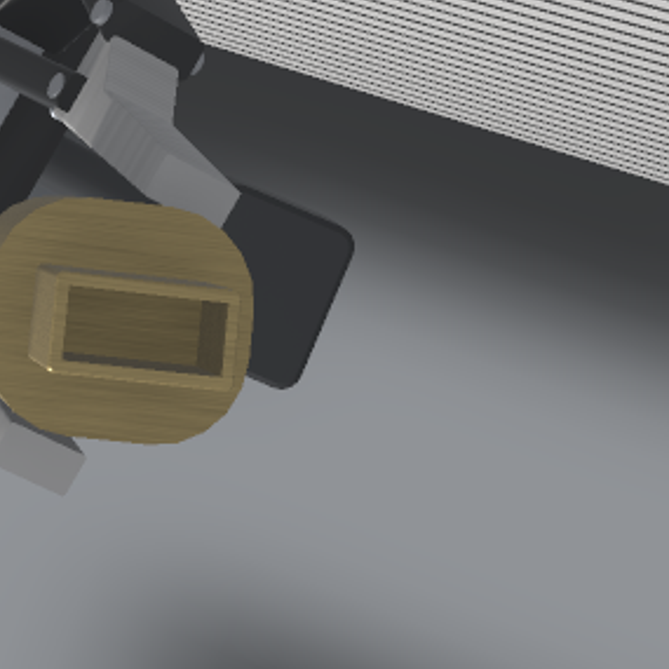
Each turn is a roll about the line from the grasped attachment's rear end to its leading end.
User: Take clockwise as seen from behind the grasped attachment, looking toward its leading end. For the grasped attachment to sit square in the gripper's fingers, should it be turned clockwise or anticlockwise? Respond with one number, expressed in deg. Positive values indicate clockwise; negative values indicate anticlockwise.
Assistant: -22

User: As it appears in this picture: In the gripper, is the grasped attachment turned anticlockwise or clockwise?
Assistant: Anticlockwise
